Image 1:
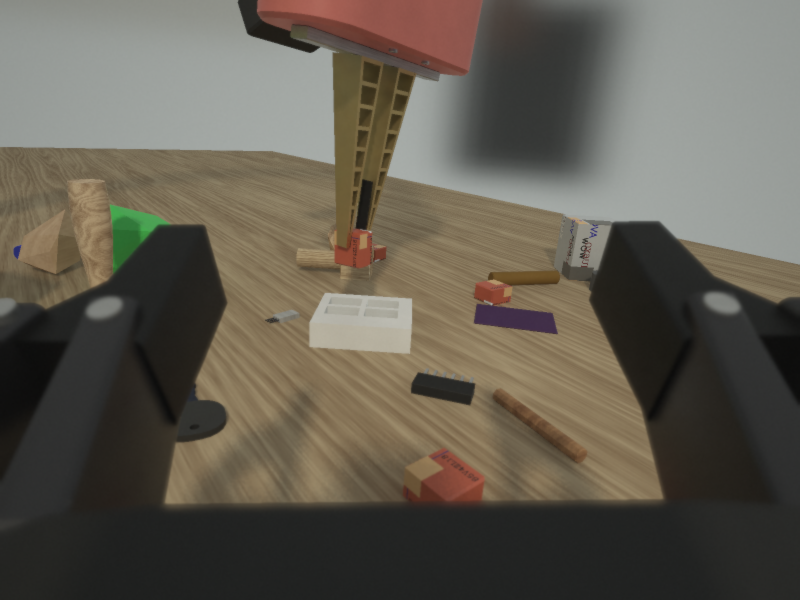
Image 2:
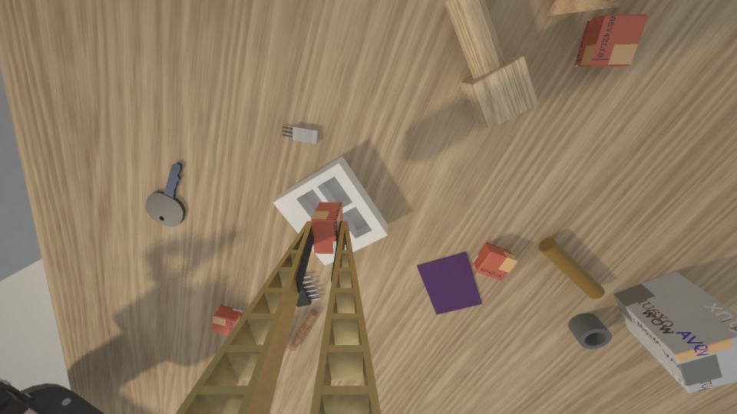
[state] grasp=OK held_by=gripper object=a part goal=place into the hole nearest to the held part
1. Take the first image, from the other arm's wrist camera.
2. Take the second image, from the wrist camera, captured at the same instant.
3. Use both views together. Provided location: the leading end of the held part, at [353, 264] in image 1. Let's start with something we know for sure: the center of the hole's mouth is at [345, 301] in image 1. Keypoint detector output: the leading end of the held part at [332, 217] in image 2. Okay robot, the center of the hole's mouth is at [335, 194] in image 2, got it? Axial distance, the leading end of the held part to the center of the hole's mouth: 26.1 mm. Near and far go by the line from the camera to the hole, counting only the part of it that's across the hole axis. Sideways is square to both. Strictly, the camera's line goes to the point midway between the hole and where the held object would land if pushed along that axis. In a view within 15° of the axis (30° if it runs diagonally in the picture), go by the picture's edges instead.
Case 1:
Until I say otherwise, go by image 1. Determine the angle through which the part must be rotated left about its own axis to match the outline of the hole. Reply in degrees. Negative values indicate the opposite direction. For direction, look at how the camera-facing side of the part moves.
-32
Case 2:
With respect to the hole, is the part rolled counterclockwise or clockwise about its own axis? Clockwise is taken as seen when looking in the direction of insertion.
Clockwise
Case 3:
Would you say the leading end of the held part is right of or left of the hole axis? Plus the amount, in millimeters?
4.1 mm right
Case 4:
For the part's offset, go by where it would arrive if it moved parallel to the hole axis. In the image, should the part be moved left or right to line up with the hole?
Left
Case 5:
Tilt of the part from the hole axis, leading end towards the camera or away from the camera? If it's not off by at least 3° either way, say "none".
none
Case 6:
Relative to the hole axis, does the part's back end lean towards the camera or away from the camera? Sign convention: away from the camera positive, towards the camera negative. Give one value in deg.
2
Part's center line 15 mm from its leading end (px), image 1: [353, 242]
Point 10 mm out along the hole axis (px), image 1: [346, 287]
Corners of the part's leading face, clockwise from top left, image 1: [336, 263], [347, 260], [369, 265], [359, 268]
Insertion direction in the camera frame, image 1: [-0.06, 0.94, 0.34]
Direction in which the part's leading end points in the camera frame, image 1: [-0.04, 0.95, 0.31]
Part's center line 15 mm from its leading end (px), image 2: [327, 230]
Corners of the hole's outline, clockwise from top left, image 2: [317, 186], [334, 176], [352, 202], [335, 211]
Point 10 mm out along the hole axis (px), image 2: [332, 200]
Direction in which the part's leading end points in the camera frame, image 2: [0.04, -0.42, 0.91]
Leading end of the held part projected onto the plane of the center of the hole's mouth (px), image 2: [338, 199]
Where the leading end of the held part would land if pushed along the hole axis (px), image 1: [351, 301]
